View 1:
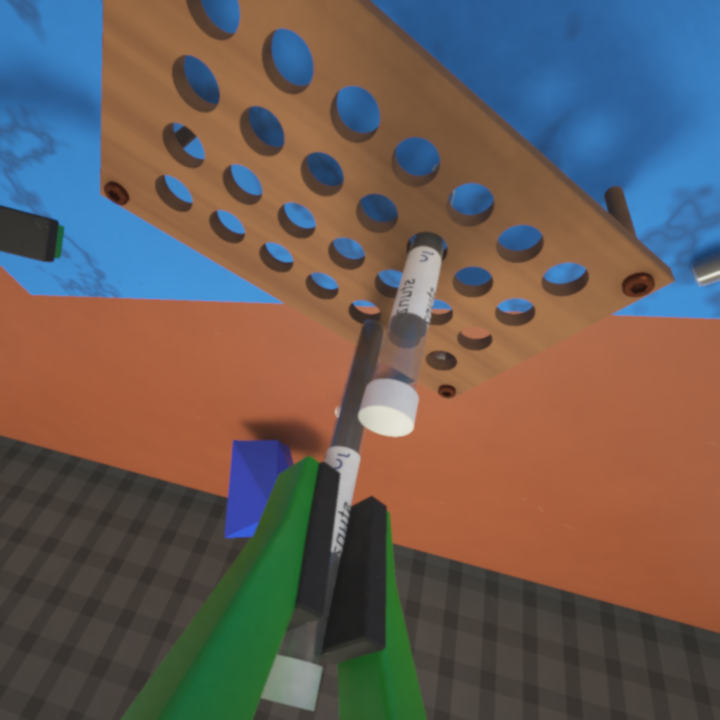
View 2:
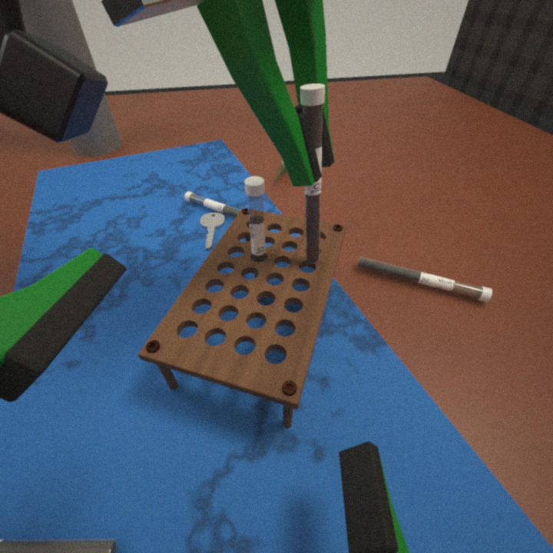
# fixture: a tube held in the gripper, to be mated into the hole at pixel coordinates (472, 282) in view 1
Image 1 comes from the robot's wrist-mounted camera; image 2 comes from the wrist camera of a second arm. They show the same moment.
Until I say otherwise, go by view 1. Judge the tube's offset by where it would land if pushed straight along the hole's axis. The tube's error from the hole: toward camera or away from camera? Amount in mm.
Away from camera, 25 mm.
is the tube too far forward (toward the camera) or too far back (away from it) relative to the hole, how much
too far back, 25 mm
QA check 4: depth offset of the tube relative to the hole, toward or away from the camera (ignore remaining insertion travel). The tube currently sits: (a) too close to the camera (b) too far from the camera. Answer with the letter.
b
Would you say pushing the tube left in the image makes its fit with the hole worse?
Yes
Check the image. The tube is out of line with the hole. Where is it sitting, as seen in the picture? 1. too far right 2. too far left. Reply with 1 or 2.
2
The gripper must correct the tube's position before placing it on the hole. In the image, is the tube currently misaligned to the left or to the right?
To the left
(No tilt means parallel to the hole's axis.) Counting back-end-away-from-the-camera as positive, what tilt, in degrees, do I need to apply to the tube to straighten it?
4 degrees
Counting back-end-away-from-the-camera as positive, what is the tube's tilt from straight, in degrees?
-4 degrees
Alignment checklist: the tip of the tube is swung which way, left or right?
left
